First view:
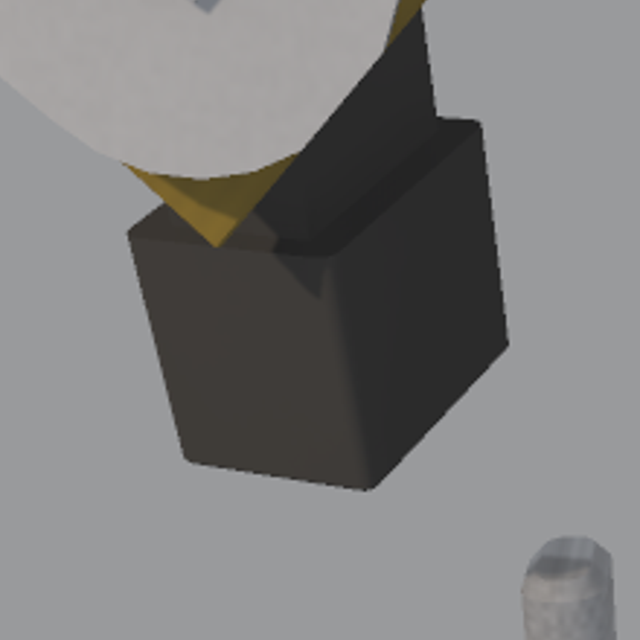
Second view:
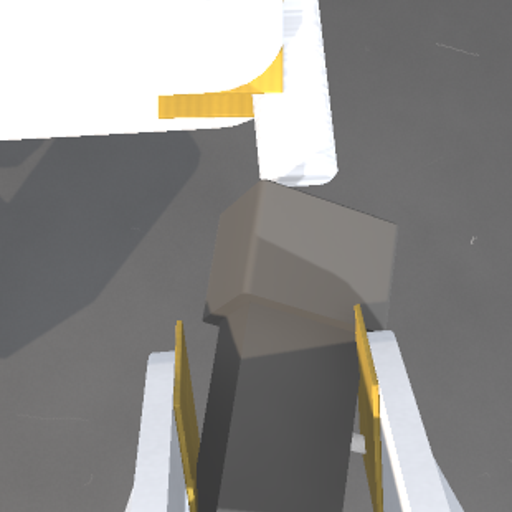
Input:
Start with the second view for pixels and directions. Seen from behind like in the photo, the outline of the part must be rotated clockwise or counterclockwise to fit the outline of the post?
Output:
counterclockwise

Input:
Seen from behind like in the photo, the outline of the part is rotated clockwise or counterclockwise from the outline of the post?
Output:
clockwise

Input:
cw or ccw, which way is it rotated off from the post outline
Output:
cw

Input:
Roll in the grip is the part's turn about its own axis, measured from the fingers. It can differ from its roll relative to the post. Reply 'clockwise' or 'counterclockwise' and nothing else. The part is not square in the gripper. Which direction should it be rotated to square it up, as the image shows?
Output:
counterclockwise

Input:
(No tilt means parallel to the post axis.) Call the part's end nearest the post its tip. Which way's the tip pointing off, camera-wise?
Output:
Away from the camera.

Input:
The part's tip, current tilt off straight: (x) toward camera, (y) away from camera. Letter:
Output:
y

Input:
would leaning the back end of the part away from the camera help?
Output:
yes

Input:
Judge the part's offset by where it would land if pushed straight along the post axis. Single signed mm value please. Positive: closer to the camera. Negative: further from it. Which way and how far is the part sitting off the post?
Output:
13

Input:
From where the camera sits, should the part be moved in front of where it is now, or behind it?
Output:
behind

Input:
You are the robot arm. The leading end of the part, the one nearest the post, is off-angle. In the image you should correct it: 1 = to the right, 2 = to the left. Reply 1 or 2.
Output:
2
